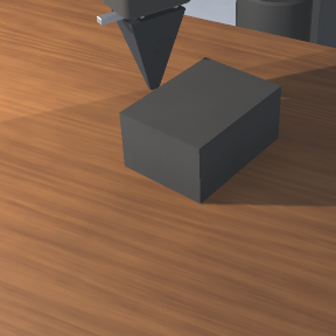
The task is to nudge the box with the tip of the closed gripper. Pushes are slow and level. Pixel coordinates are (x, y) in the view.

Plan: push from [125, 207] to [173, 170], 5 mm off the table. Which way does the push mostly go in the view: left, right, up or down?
right

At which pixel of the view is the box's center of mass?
[203, 125]

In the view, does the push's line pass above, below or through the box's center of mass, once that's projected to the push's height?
Through it

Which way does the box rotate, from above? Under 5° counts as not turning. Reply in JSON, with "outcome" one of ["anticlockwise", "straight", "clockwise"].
{"outcome": "straight"}
